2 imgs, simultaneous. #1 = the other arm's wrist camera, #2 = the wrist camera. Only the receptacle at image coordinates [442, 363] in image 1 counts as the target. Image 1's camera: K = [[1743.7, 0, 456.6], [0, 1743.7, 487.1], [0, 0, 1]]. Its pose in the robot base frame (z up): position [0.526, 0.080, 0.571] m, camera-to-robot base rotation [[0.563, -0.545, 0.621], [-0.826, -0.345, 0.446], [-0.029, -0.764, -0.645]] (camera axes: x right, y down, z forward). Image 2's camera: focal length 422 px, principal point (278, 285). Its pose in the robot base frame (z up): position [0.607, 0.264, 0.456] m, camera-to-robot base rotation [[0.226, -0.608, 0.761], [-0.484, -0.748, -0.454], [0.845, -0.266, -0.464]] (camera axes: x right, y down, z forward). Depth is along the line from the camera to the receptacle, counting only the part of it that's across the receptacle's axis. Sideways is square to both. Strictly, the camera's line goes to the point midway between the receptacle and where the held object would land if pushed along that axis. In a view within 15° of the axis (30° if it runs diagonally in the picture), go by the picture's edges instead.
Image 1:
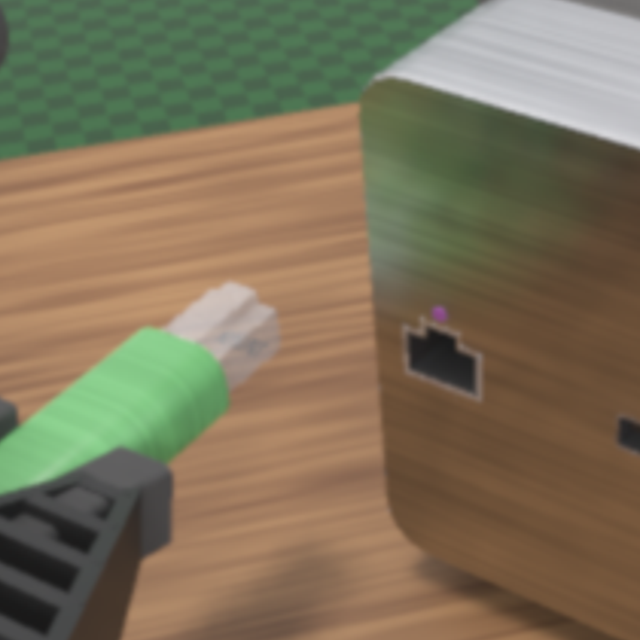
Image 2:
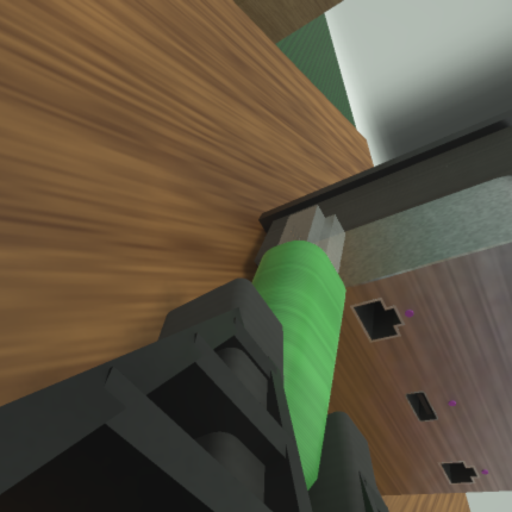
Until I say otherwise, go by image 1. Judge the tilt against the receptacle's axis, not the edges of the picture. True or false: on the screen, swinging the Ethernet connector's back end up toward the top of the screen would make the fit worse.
False
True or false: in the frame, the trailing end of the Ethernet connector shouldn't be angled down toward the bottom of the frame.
True
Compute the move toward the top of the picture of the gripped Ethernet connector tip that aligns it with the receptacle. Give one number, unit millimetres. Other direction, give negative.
-22.8
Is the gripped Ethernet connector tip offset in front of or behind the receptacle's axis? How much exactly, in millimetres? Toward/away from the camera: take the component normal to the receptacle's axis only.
behind, 21.3 mm
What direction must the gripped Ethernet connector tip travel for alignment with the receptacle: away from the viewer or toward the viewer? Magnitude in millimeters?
toward, 21.3 mm
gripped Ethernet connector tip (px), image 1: (248, 316)
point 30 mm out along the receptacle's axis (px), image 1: (311, 478)
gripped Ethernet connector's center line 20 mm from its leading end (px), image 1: (162, 389)
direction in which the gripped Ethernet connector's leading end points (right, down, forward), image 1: [0.53, -0.57, 0.63]
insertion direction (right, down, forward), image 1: [0.56, -0.55, 0.62]
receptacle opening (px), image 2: (375, 321)
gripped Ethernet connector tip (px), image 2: (316, 232)
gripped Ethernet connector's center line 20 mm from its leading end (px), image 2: (299, 295)
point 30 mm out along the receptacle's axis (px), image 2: (368, 423)
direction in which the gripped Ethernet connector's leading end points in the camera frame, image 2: [0.22, -0.64, 0.73]
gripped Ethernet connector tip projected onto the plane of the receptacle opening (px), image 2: (320, 219)
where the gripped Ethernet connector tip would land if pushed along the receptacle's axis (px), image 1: (270, 299)
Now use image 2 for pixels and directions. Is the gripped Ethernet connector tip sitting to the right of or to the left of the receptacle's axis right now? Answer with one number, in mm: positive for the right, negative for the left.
-16.4
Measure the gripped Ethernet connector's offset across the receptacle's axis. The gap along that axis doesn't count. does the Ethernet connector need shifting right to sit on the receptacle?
yes
